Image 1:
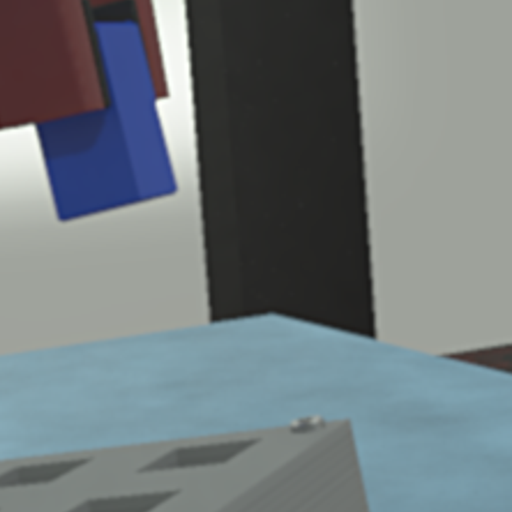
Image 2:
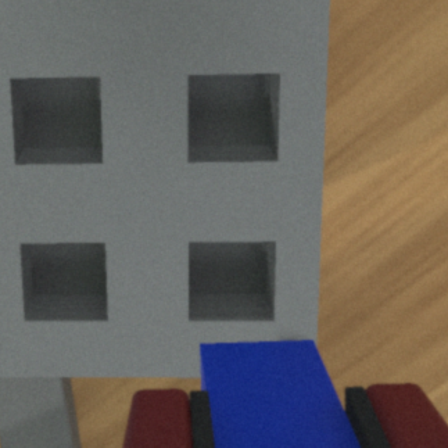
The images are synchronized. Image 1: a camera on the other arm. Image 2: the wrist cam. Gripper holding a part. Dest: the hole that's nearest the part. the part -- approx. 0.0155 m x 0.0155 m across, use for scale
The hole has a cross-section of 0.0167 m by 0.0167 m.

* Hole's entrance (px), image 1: [198, 455]
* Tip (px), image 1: [119, 208]
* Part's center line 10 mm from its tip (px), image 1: [105, 150]
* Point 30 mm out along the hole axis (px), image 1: [161, 279]
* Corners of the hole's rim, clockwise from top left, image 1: [132, 473], [175, 448], [263, 438], [224, 463]
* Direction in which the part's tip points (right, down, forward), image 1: [0.25, 0.97, 0.01]
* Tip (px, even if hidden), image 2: [256, 390]
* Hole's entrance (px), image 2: [231, 281]
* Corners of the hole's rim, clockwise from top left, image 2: [188, 242], [276, 241], [274, 320], [188, 321]
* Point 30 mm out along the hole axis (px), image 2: [250, 366]
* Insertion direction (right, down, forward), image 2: [0.05, -0.24, 0.97]
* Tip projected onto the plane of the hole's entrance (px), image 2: [227, 261]
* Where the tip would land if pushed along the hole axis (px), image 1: [173, 459]
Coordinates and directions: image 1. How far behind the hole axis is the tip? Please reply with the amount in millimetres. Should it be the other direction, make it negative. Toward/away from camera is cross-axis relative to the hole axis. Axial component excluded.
1
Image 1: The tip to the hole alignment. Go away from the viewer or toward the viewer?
Toward
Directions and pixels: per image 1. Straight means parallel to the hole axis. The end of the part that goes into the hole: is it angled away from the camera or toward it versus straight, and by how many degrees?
Toward the camera, 2°
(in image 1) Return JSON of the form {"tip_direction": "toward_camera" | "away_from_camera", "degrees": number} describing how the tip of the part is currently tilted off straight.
{"tip_direction": "toward_camera", "degrees": 2}
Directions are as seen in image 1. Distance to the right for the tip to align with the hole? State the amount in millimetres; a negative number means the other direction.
4
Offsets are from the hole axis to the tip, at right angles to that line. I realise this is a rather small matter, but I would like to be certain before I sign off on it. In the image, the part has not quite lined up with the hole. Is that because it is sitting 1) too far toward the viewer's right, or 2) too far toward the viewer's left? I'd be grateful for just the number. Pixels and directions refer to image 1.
2
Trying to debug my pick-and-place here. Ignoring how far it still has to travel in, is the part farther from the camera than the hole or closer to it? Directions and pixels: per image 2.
Closer
